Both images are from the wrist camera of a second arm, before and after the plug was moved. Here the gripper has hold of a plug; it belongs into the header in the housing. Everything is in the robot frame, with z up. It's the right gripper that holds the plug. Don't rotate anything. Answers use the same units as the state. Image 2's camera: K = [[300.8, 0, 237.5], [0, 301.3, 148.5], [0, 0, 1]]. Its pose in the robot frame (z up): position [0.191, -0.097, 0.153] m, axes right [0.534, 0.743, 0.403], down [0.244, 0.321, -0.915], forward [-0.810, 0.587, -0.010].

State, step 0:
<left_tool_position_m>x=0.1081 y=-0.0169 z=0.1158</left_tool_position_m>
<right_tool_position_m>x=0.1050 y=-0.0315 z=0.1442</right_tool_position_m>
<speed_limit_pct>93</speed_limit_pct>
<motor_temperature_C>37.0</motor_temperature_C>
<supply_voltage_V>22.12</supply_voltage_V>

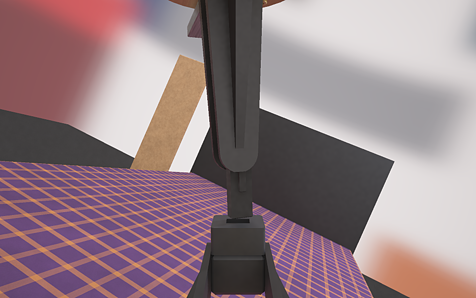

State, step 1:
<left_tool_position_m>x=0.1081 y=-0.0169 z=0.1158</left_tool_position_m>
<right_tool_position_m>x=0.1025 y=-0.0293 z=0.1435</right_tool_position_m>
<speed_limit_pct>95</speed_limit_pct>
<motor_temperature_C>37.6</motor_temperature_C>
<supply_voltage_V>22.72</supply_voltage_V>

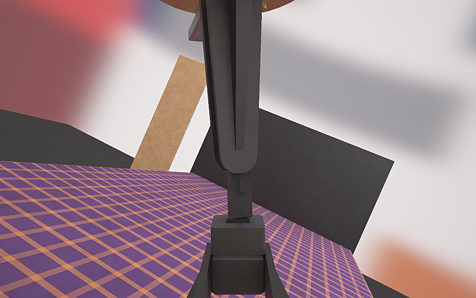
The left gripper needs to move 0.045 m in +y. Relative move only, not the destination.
x=0.0000 y=0.0450 z=0.0000
